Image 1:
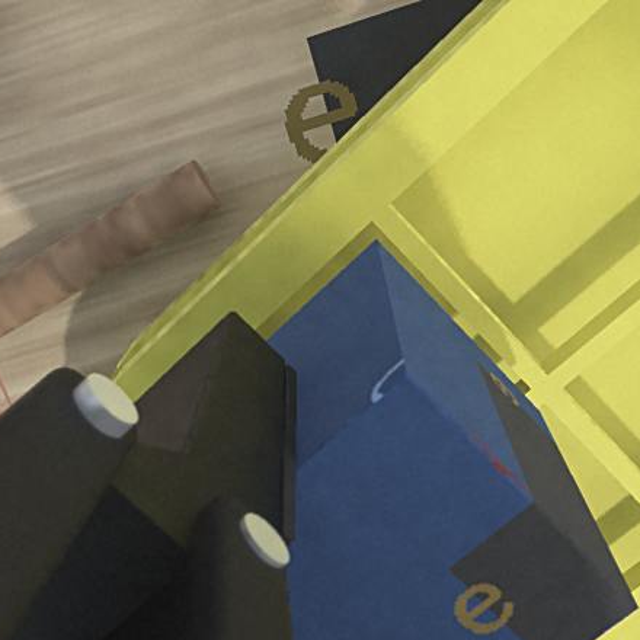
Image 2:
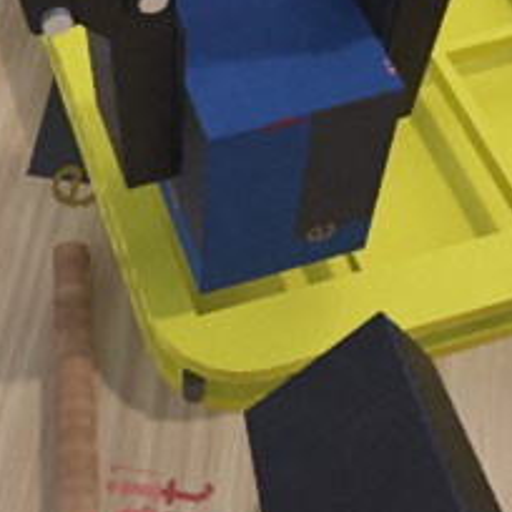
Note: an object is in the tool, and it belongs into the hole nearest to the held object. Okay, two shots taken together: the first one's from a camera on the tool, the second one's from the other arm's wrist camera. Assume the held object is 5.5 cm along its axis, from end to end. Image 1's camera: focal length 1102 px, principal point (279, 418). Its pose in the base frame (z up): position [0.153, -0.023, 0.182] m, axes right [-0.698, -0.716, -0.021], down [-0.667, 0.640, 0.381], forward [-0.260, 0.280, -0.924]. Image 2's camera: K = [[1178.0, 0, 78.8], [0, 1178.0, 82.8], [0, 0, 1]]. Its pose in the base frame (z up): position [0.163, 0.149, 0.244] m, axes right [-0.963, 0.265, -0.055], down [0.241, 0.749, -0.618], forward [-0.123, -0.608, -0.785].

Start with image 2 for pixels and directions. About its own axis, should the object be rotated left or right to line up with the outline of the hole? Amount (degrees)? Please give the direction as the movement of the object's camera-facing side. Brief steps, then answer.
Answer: Across its leading end, its midline runs from (163, 199) to (319, 157)
Matched to the hole, that would run from (163, 199) to (319, 157)
So it's rolled about 0°
Final answer: 0°
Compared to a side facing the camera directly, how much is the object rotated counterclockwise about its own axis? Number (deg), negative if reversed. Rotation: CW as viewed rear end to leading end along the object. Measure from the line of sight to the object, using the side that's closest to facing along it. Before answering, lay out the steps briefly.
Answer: Across its leading end, its midline runs from (163, 199) to (319, 157)
Square to the camera, that would run from (160, 170) to (325, 186)
So it's rolled about 24° counterclockwise
Final answer: 24
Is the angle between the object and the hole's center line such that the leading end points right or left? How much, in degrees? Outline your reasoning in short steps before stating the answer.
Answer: Leading end at (242, 178)
50 mm back along its center line: (255, 29)
If it were straight, that would be at (256, 28)
The difference has a component of 1.4 px left
At about 5.49 px/mm, that's 1.4 / 5.49 = 0.3 mm
Its rear end leans asin(0.3 / 50) = 0° that way
Final answer: 0°
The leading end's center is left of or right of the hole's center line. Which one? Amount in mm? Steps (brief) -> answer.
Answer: Leading end at (242, 178), hole at (239, 199)
Gap along the axis ≈ 8.1 mm
Pushed straight in, it lands at (240, 198)
Its miss has a component of 0.6 px right
Scale that way ≈ 4.54 px/mm
Offset = 0.6 / 4.54 = 0.1 mm
Final answer: 0.1 mm right
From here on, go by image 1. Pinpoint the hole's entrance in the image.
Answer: (335, 411)
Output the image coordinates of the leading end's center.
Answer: (337, 432)
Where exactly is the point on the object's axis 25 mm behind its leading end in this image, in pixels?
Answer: (341, 507)
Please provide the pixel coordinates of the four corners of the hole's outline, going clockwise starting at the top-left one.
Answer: (144, 433), (372, 220), (531, 389), (303, 578)
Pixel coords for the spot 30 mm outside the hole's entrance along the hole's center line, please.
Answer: (341, 496)
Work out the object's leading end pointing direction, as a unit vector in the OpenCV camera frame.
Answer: [0.03, -0.38, 0.92]
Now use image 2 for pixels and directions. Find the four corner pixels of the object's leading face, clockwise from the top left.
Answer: (130, 113), (278, 75), (364, 249), (200, 296)
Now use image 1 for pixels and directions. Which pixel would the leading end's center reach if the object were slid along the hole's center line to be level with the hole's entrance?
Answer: (336, 412)
